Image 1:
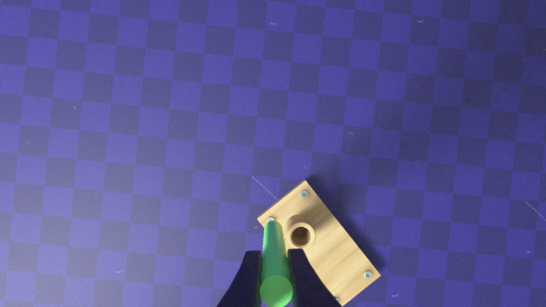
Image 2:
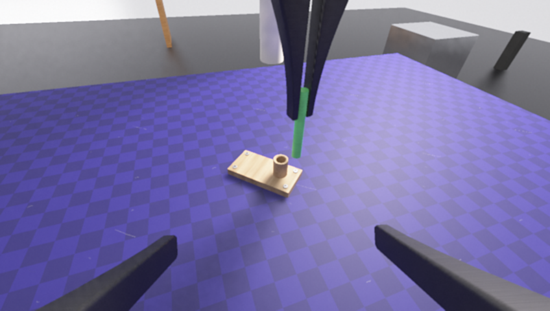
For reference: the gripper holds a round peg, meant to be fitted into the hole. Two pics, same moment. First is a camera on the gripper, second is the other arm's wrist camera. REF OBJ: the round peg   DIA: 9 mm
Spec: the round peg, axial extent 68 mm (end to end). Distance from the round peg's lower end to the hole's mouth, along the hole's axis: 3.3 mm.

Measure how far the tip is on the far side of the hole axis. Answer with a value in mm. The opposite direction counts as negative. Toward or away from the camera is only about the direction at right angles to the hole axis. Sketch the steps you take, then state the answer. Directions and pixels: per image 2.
Image 2: tip at [296, 155], hole at [280, 159]
Image 1: tip at [273, 229], hole at [301, 236]
Let g be the gap along the axis, d the offset away from image 2's camera, and s the offset to the right in image 2
s ≈ 14.5 mm
In image 2 it looks 4.3 mm out along the axis: 0.75 g + 0.66 d - 0.03 s = 4.3
In image 1 it looks -11.7 mm across the axis (right is positive): -0.78 d - 0.63 s = -11.7
Solving: g = 3.4 mm, d = 3.3 mm
Final answer: 3.3
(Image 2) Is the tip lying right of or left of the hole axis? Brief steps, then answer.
Tip at [296, 155], hole at [280, 159]
Gap along the axis ≈ 3.3 mm
Pushed straight in, it lands at [295, 158]
Its miss has a component of 15.0 px right
Scale that way ≈ 1.03 px/mm
Offset = 15.0 / 1.03 = 14.6 mm
Final answer: right
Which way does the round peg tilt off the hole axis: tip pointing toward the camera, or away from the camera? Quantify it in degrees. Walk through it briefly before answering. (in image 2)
If it were straight, the round peg would be seen about 50° from end-on
It's seen about 50° from end-on
Its rear end leans 50 - 50 = 0°
Final answer: 0°
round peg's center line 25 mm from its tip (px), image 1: [274, 244]
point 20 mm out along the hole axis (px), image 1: [306, 248]
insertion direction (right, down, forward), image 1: [-0.01, 0.00, 1.00]
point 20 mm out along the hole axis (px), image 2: [281, 142]
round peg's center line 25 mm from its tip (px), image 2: [298, 134]
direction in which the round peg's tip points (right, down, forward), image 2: [-0.02, 0.76, 0.65]
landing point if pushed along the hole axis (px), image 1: [273, 228]
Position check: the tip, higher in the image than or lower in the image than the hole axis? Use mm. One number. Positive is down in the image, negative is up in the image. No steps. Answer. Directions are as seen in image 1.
-4.4
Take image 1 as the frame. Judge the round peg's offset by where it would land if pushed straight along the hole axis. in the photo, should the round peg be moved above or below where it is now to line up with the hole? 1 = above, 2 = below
2
